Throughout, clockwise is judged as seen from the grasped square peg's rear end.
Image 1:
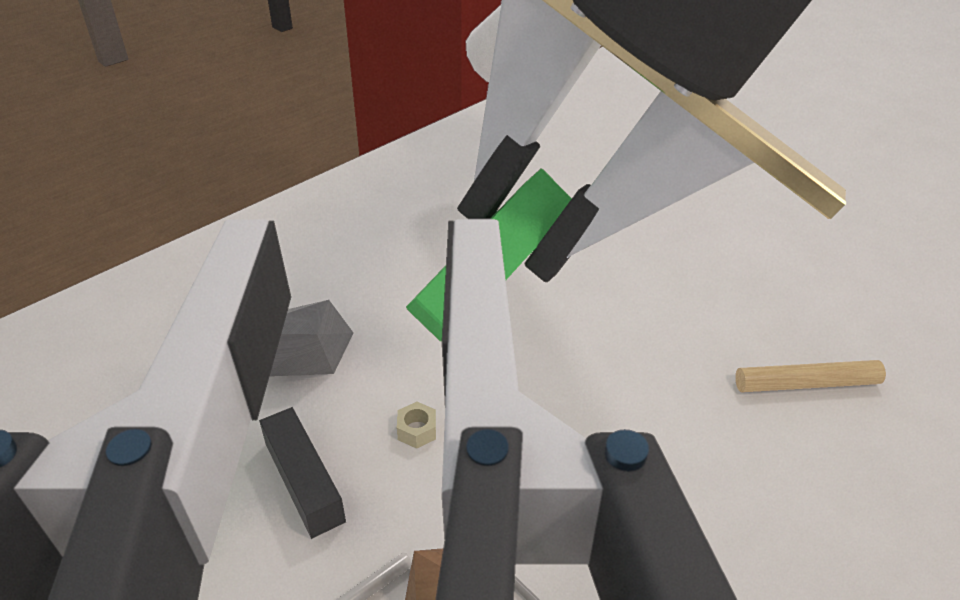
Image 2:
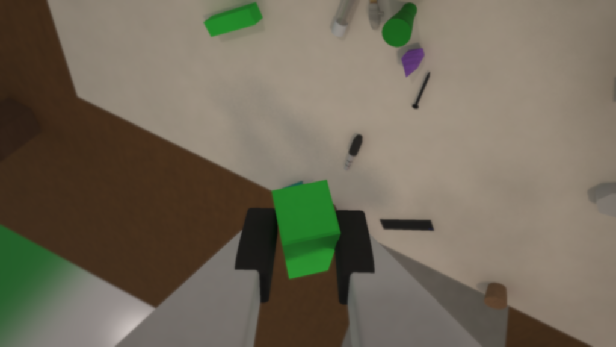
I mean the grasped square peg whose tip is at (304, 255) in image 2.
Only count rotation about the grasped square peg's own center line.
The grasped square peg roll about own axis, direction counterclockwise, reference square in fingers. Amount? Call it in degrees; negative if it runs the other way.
13.5
